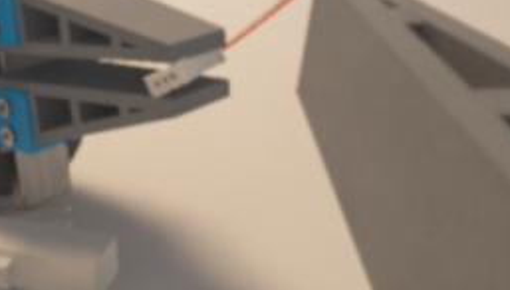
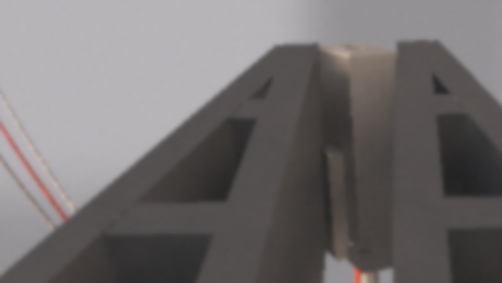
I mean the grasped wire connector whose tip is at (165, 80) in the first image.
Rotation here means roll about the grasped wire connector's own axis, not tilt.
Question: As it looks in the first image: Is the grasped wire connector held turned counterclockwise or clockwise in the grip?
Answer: Counterclockwise
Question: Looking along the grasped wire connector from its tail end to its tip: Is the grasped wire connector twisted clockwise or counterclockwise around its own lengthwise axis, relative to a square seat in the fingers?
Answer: Clockwise
